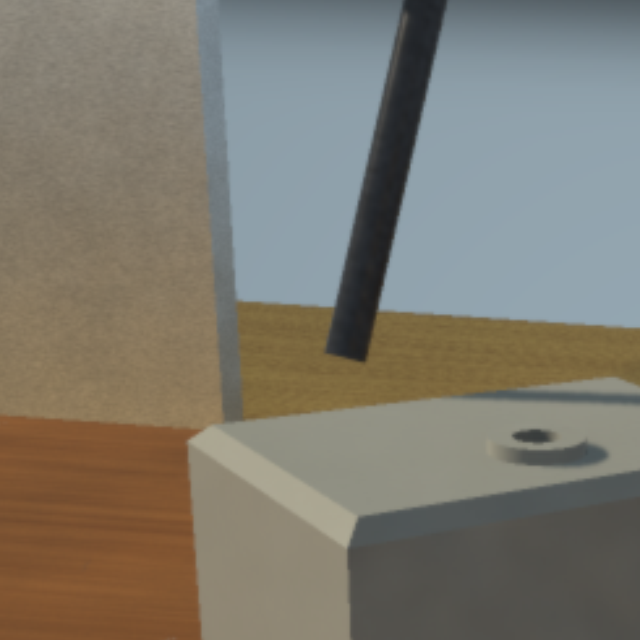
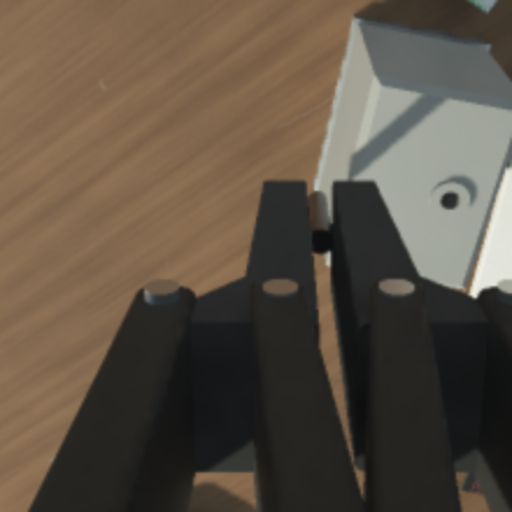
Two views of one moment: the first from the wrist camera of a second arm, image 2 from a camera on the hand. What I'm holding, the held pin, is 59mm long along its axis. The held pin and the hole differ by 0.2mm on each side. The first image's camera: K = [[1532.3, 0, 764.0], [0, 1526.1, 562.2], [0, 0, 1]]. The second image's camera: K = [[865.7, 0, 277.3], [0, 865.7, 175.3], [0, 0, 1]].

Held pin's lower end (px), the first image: (345,358)
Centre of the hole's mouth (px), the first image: (536,436)
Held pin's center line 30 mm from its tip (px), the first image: (405,91)
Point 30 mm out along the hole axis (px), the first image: (538,121)
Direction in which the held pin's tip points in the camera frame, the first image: [-0.24, 0.97, 0.06]
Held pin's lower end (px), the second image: (317,200)
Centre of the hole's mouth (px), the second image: (450,200)
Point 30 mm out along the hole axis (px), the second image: (475,263)
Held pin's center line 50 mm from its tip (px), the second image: (320,233)
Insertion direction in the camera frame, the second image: [0.00, -0.41, 0.91]
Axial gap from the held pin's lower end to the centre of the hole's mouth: 1.7 mm
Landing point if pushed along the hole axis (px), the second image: (317,196)
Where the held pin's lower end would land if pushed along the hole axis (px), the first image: (345,373)
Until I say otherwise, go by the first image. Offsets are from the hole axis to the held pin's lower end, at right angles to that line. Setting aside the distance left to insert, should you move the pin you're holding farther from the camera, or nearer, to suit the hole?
Nearer
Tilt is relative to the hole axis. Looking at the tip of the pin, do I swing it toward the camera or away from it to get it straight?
Away
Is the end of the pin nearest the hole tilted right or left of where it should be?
left
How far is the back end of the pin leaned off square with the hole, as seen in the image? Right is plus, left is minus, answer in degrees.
14°
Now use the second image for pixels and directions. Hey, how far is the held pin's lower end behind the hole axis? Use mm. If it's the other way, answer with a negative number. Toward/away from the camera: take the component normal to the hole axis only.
-9.5
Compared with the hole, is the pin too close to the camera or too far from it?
Too close
